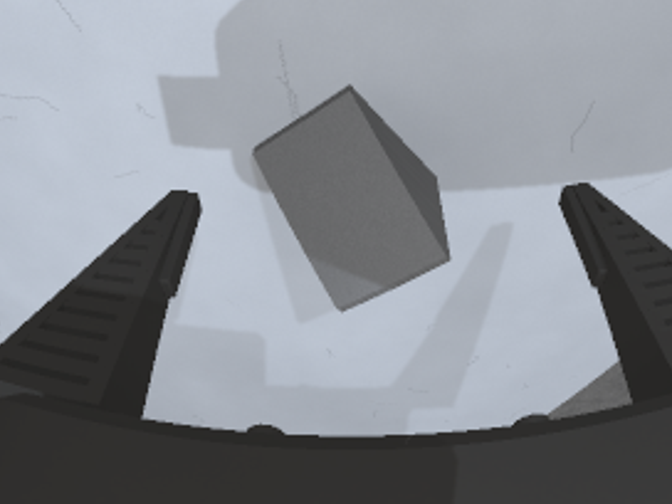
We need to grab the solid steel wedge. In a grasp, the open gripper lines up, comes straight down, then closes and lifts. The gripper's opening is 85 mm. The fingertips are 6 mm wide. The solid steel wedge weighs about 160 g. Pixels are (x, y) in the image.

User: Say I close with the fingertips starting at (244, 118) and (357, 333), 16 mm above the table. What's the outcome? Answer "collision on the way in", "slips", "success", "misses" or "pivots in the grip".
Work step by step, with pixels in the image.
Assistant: Way in: clear.
The fingers overlap it by 10 mm from their tips.
They meet a corner or a slope.
That's too steep for friction to hold.
Answer: slips
